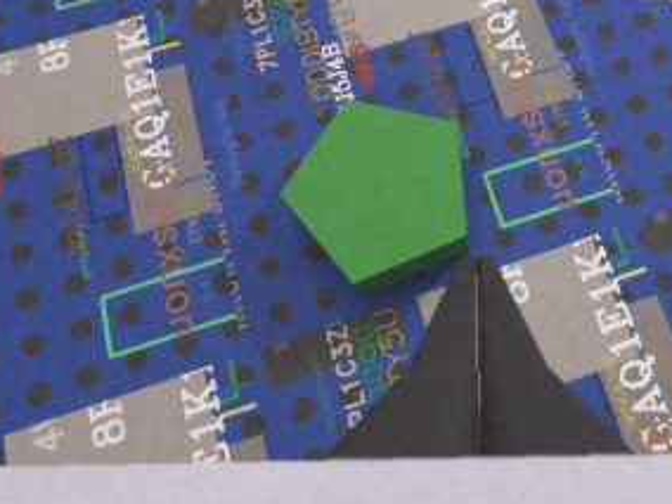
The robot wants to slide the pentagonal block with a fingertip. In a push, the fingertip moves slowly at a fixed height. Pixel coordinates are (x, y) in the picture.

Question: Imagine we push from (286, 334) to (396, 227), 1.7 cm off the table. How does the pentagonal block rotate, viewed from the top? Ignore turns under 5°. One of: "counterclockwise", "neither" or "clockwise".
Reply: counterclockwise
